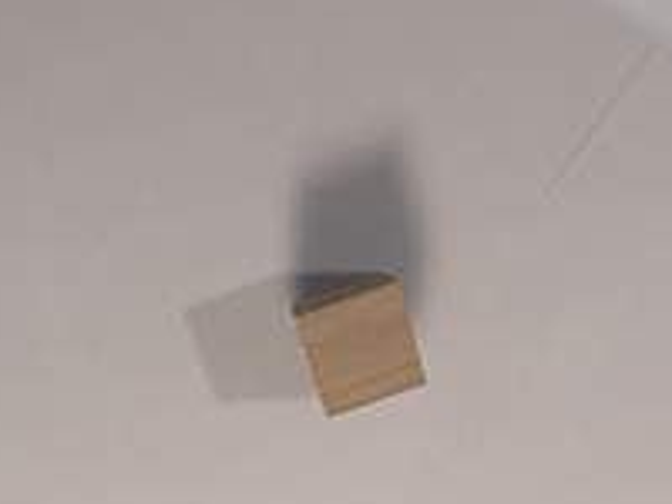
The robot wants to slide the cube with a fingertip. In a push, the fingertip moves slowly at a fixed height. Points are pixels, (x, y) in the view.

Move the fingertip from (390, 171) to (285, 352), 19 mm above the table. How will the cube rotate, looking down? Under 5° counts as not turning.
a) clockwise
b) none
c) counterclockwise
c
